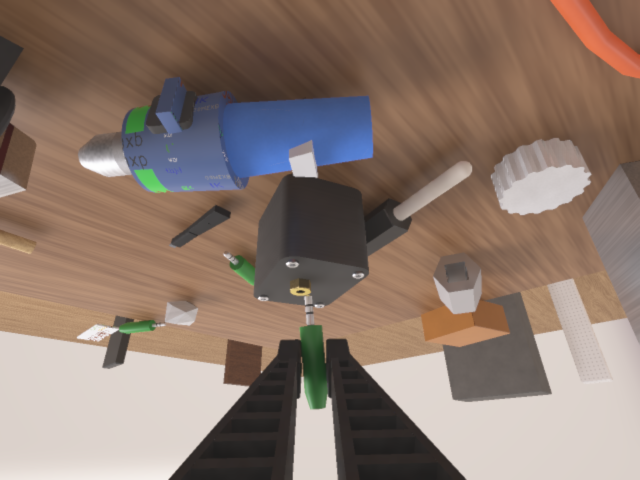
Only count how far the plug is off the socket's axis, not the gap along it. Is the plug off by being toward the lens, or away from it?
Away from the lens, 3.6 mm.
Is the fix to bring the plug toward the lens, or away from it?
Toward the lens, 3.6 mm.
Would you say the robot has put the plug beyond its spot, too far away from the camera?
Yes
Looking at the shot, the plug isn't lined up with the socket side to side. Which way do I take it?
Left
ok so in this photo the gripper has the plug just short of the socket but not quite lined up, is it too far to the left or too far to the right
too far to the right
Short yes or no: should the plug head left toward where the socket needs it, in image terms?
Yes
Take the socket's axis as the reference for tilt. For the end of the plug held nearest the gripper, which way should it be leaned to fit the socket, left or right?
left
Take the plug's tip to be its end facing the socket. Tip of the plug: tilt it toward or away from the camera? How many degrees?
Away, 13°
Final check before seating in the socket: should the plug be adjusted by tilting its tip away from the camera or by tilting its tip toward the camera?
It should be adjusted by tilting its tip 13° away from the camera.
